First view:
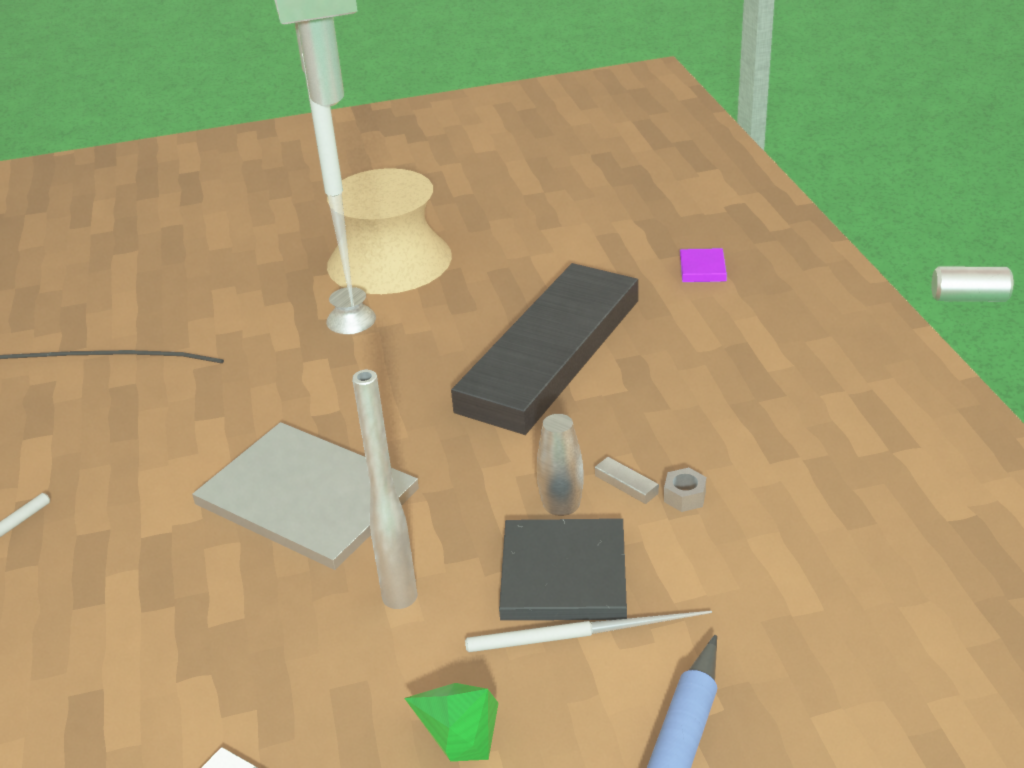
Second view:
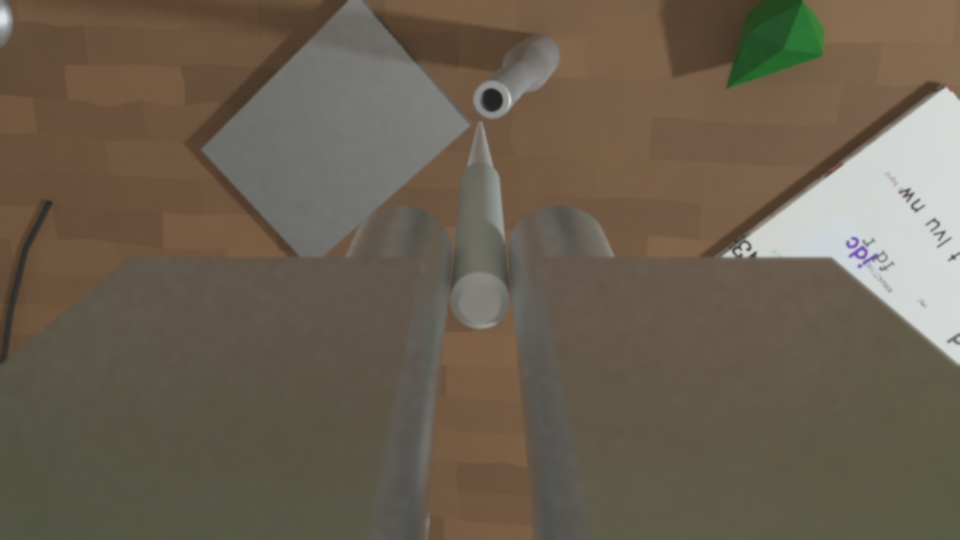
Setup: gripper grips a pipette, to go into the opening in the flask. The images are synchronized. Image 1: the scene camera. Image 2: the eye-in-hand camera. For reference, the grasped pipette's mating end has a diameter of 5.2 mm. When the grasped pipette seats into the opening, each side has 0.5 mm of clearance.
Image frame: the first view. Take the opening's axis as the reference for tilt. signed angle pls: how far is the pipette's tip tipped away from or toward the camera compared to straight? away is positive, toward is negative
+9°
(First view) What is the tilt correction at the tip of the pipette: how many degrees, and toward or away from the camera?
9° toward the camera
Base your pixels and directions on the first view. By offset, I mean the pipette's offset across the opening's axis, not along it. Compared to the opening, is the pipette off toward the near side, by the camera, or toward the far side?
Toward the near side, 2.6 mm.
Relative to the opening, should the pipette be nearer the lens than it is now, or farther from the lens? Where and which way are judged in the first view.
Farther
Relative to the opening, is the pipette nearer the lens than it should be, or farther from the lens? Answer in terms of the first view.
Nearer
